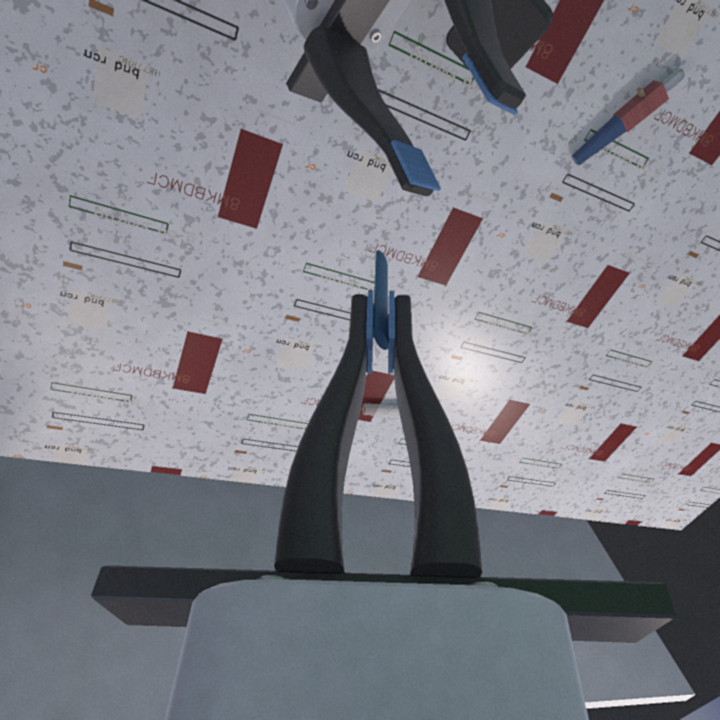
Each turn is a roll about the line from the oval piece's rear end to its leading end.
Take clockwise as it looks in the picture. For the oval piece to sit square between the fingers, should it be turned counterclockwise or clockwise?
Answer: Clockwise

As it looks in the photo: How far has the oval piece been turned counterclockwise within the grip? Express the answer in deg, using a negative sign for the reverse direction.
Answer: 24

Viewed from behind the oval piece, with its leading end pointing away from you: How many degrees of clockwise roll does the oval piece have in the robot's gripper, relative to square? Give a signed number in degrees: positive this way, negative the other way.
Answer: -24

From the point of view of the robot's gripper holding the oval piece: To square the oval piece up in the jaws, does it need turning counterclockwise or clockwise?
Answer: Clockwise
